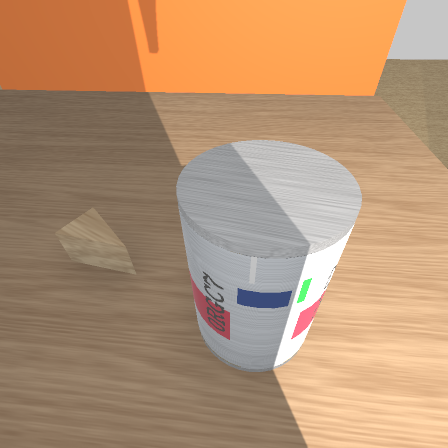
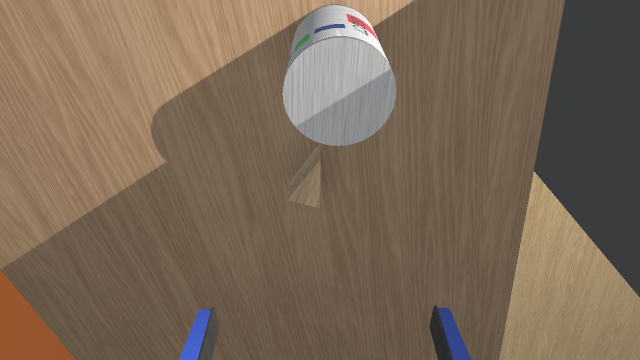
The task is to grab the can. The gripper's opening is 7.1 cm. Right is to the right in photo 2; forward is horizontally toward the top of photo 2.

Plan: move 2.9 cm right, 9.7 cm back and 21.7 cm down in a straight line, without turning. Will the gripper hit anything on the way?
No.
